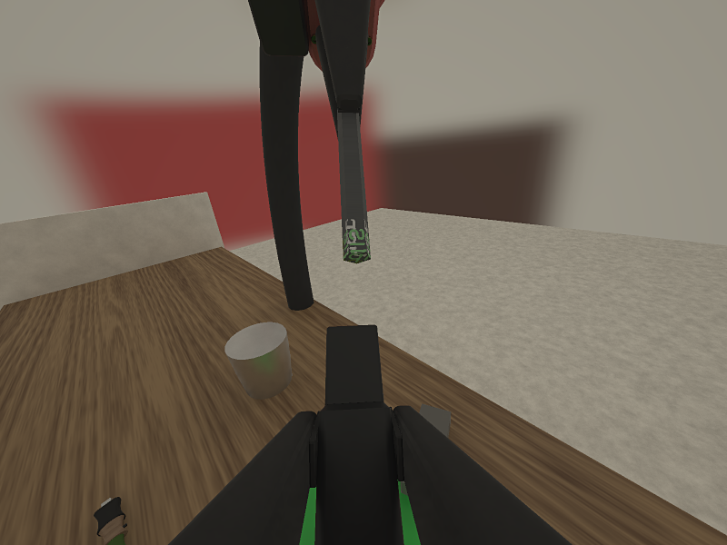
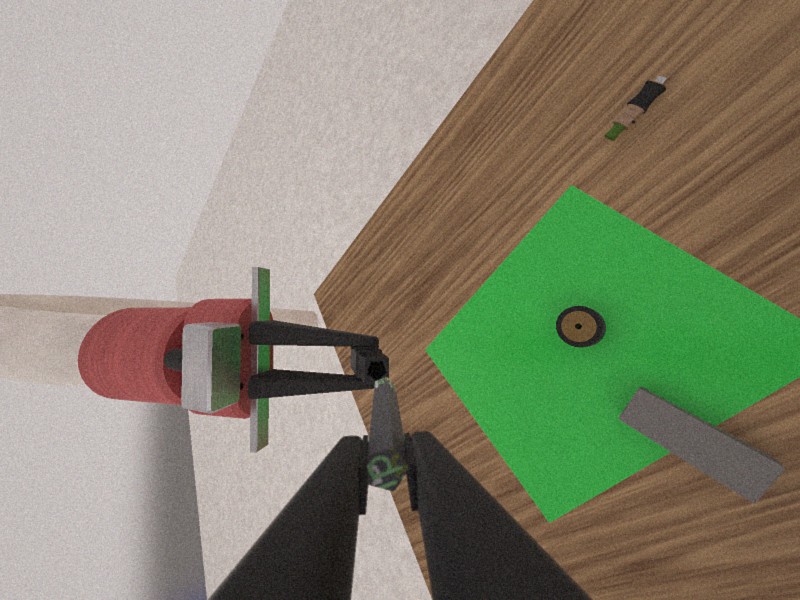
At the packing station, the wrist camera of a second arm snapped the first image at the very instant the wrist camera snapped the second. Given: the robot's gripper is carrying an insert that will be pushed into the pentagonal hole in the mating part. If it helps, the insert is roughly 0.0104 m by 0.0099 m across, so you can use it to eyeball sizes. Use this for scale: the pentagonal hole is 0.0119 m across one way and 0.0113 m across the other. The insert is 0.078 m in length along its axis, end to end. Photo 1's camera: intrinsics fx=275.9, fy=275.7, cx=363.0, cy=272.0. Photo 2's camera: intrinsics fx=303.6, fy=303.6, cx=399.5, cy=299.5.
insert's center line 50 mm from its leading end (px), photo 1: (350, 153)
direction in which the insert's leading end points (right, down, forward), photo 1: [0.07, 0.93, -0.36]
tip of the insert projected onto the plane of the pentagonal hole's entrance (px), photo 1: (361, 331)
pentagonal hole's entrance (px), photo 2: (376, 370)
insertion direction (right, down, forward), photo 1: [0.06, 0.82, -0.56]
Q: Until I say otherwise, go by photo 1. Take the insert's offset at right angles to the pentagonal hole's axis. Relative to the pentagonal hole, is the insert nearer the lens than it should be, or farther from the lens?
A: Nearer
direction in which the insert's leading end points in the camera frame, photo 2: [-0.06, 0.04, 1.00]
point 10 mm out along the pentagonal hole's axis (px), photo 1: (351, 306)
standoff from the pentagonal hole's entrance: 29 mm
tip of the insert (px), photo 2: (384, 387)
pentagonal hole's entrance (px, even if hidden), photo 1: (352, 334)
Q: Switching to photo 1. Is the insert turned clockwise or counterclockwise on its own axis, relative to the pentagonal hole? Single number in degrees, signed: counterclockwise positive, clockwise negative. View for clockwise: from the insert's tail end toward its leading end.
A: 19
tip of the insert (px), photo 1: (357, 257)
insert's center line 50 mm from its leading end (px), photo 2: (385, 425)
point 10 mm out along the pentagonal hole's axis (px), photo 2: (380, 373)
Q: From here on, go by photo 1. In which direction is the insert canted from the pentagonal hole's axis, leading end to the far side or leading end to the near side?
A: far side
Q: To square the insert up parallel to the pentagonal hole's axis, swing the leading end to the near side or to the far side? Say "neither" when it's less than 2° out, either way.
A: near side
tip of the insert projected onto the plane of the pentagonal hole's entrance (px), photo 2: (372, 375)
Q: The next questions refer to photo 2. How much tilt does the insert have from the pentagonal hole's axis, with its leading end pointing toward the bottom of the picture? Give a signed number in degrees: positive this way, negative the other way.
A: 1
